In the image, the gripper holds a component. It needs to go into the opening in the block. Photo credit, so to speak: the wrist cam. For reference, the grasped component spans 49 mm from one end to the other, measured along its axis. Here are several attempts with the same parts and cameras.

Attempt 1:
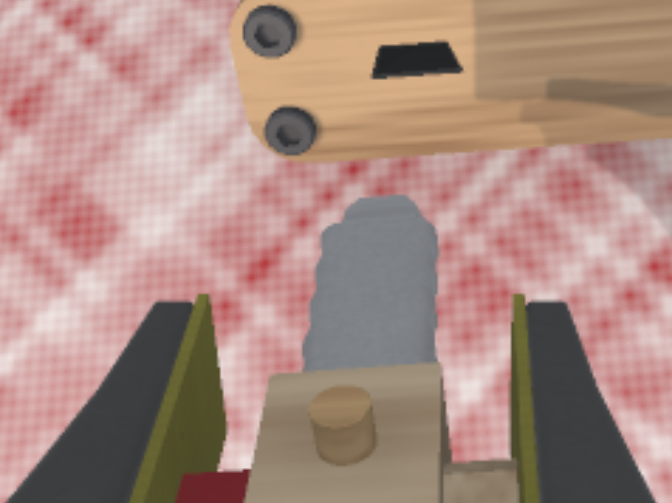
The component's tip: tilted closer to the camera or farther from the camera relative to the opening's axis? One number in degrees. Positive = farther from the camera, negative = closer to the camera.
1.7

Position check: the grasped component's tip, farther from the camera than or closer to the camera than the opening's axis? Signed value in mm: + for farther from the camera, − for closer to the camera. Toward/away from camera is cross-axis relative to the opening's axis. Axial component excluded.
2.5

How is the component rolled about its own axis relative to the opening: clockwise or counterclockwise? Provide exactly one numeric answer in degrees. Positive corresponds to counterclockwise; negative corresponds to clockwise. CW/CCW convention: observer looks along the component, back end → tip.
-1.3

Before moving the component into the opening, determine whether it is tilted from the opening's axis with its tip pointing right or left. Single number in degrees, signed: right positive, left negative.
-2.6
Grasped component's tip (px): (383, 203)
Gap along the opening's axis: 28.9 mm

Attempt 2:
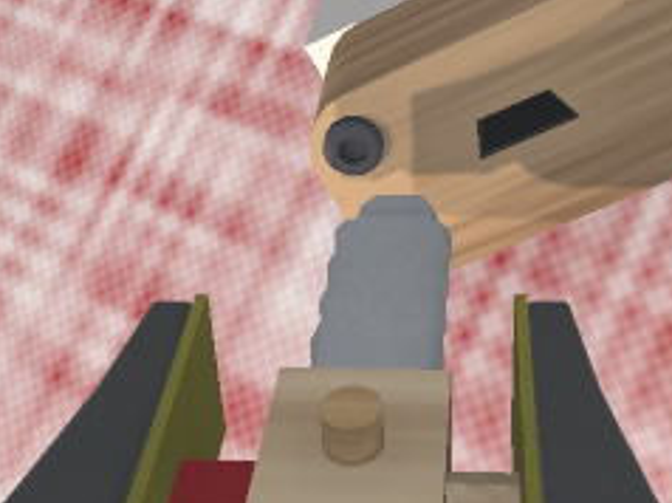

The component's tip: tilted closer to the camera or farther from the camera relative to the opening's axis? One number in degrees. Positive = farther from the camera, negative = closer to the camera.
-1.0

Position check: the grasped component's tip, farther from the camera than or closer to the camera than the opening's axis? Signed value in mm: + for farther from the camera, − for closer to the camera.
6.2

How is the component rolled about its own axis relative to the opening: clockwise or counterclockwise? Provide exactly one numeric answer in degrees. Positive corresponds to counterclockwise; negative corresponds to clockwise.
-26.3

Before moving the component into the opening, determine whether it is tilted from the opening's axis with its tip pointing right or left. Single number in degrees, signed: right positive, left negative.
1.6
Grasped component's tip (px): (399, 202)
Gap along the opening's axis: 6.4 mm

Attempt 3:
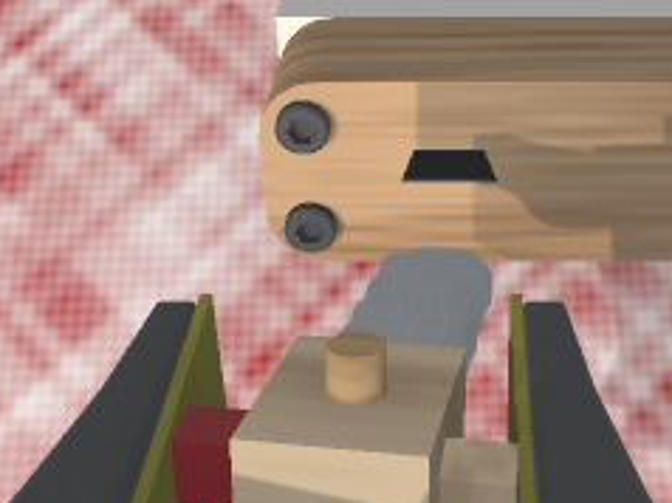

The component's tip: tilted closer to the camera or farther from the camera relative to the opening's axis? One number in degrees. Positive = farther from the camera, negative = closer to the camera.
12.4

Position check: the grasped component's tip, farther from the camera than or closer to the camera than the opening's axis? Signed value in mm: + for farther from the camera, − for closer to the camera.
-0.3

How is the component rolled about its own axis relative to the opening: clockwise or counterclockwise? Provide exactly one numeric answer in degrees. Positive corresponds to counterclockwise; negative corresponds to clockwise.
0.0

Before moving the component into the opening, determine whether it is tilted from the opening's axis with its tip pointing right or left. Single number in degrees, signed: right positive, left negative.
8.7
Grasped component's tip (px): (447, 255)
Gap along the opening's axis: 19.7 mm

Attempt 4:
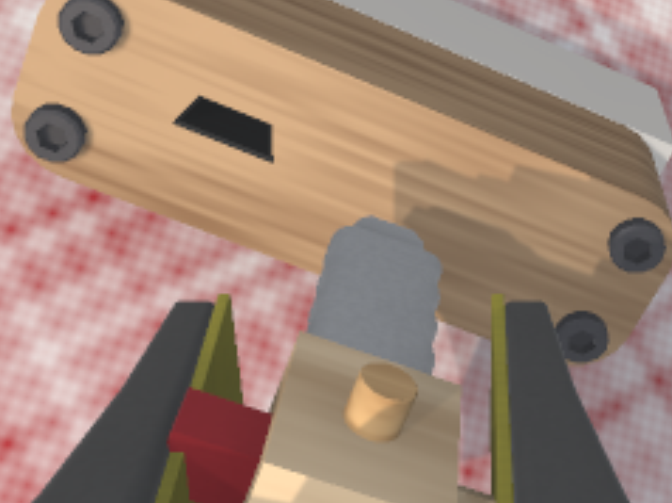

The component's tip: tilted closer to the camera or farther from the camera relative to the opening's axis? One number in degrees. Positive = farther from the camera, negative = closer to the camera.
3.3

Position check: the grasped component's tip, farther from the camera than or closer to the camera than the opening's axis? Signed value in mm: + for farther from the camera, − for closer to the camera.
1.9

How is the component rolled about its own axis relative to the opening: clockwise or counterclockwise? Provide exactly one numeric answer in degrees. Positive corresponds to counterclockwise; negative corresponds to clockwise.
3.1

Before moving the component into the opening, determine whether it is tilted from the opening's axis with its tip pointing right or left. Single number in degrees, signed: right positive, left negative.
1.5
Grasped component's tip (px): (388, 229)
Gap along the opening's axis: 9.7 mm

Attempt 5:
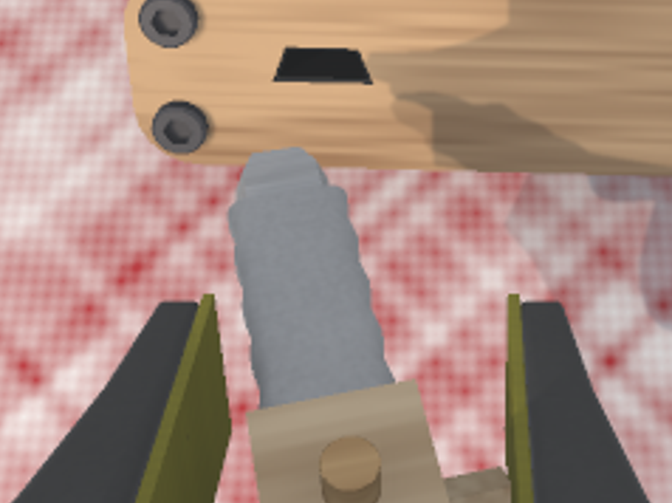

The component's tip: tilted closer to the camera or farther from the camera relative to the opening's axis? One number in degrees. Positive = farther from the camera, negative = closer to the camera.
-10.5

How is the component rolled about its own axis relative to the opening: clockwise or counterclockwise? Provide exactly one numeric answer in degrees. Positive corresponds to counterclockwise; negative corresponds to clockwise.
1.7

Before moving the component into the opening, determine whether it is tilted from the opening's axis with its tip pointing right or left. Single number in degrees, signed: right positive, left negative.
-18.4
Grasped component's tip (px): (276, 156)
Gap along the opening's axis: 22.3 mm

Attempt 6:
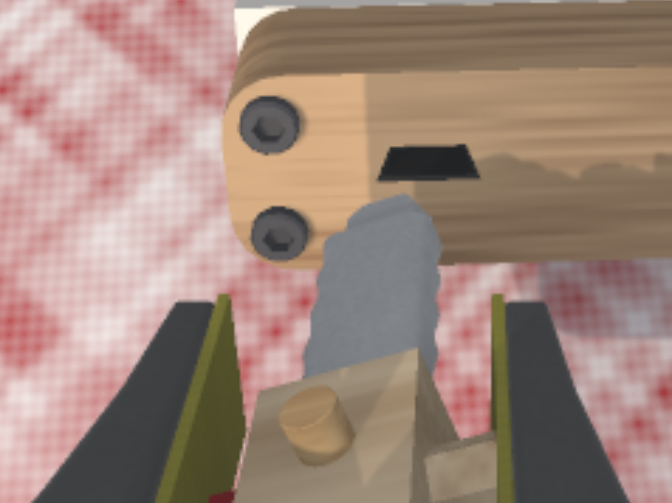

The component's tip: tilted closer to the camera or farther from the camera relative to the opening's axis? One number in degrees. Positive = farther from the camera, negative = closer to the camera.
-0.4

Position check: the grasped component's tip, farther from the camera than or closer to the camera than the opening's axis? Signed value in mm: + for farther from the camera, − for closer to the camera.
-0.5

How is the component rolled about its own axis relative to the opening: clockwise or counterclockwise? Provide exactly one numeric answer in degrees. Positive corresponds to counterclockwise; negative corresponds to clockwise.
18.7

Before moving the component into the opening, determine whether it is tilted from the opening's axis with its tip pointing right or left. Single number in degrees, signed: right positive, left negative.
3.2
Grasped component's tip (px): (386, 205)
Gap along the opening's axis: 9.8 mm

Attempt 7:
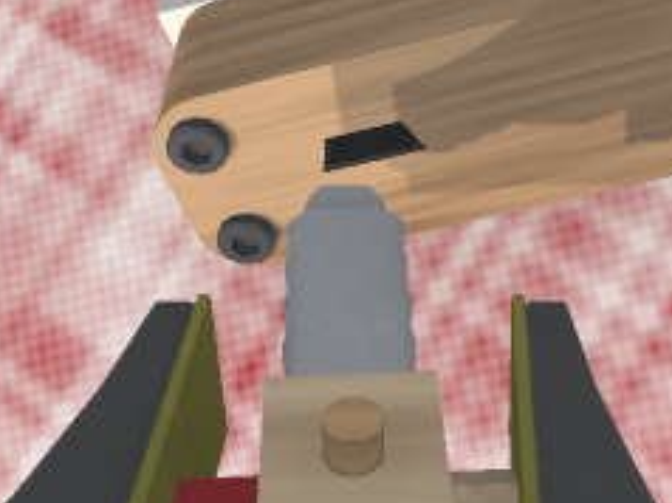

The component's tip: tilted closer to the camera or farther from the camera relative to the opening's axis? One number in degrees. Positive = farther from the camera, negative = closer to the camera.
6.0

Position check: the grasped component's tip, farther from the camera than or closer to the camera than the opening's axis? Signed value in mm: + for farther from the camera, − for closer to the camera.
0.9

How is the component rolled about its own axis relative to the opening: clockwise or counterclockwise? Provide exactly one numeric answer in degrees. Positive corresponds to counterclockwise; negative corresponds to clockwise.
-17.4

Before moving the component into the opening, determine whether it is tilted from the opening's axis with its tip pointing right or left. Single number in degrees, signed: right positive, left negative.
-2.9
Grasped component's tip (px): (344, 192)
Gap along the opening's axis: 6.9 mm

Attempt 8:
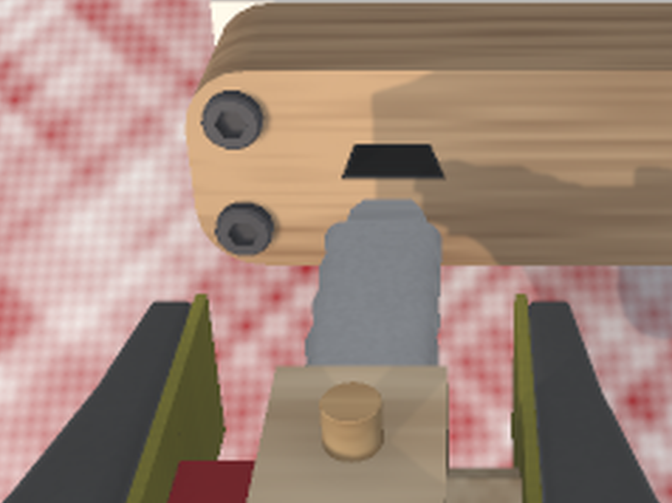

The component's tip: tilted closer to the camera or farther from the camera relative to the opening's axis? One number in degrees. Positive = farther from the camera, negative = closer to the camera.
0.0

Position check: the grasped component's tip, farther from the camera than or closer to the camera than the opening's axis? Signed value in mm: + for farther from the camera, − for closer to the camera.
0.0

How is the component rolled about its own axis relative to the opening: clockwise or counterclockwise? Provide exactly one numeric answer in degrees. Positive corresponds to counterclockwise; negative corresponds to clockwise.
0.0

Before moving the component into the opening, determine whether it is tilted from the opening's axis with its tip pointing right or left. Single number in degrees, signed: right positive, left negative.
0.0
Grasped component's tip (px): (388, 205)
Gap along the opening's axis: 9.3 mm
